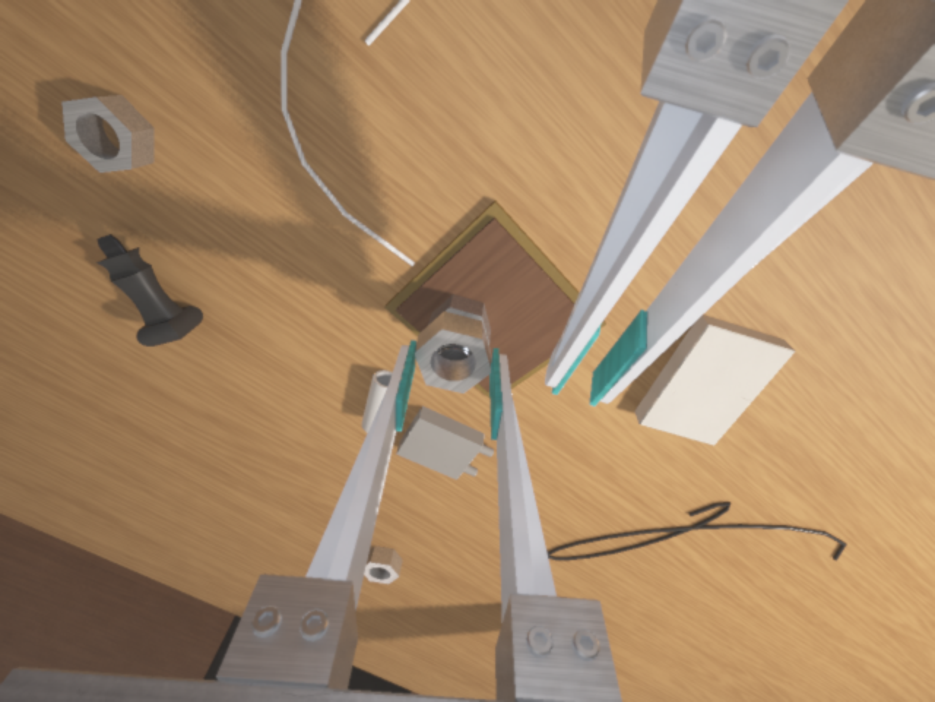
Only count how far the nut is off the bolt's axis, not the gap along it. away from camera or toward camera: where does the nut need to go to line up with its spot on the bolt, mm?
away from camera, 12.1 mm

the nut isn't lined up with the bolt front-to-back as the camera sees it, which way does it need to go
back, away from the camera

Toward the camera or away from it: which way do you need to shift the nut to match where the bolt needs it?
Away

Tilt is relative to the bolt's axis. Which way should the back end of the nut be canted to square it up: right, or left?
It should be canted left.

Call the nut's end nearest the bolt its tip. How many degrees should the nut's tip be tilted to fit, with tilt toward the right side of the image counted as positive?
4°
